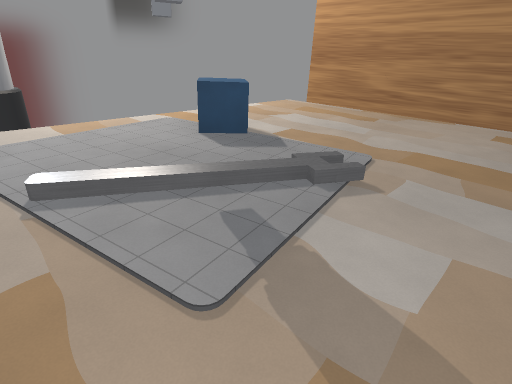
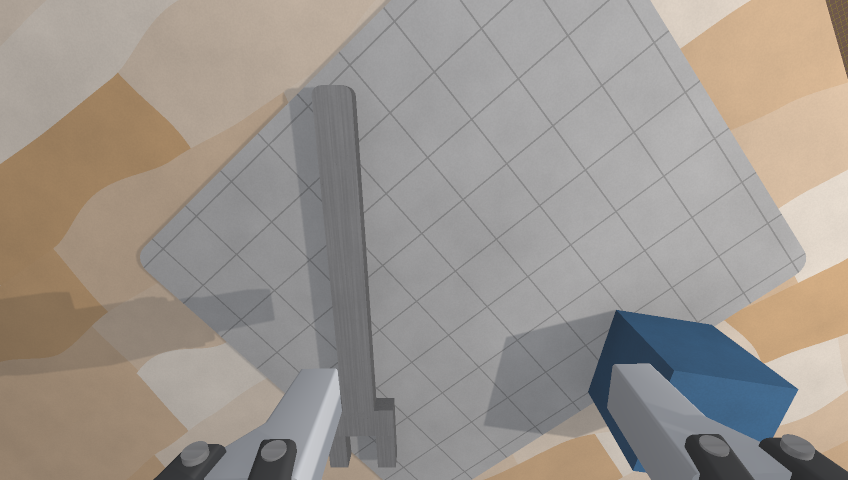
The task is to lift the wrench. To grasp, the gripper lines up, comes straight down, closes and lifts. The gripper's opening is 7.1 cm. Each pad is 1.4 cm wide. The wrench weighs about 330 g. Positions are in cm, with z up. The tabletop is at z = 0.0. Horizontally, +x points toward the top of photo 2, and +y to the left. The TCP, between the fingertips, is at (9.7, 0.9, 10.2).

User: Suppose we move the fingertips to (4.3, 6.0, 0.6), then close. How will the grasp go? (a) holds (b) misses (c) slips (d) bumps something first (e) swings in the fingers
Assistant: a

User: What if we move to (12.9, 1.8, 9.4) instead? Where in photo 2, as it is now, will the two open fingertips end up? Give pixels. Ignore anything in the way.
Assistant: (302, 268) and (575, 263)

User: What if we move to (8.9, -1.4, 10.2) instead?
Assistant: (425, 416) and (691, 412)

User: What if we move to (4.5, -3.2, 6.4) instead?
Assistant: (470, 439) and (653, 437)

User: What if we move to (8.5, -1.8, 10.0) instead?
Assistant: (438, 422) and (696, 419)

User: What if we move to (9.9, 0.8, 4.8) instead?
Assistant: (371, 295) and (553, 291)

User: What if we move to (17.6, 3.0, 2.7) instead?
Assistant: (313, 89) and (498, 84)

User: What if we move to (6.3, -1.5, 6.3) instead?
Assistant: (429, 397) and (615, 395)

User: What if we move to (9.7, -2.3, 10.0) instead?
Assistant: (459, 385) and (725, 381)
